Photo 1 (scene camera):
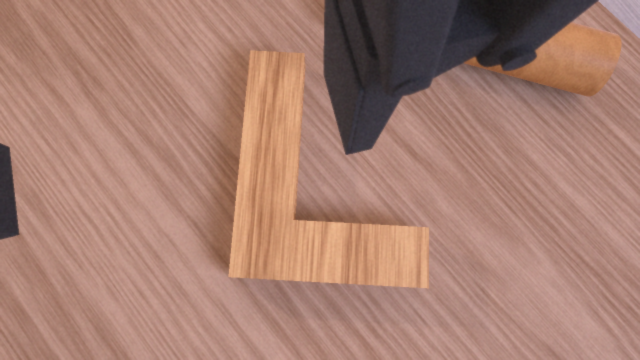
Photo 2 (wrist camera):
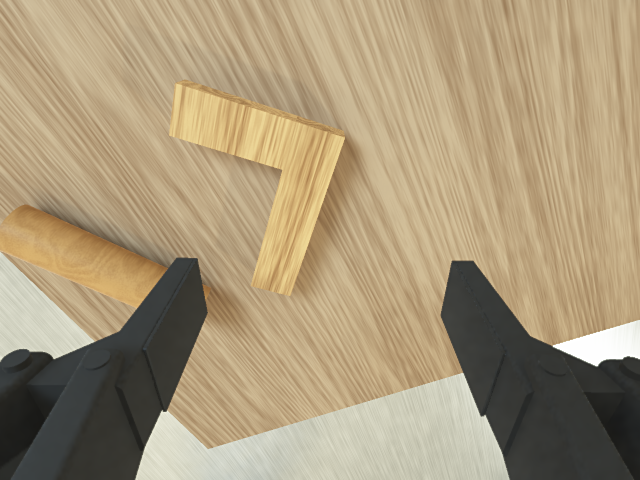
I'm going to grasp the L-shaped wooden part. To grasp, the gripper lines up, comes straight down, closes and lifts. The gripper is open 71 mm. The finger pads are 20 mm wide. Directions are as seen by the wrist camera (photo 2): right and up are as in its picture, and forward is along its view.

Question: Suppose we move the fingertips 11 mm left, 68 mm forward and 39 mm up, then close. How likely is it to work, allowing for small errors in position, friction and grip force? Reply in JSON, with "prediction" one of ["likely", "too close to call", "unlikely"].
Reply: {"prediction": "likely"}
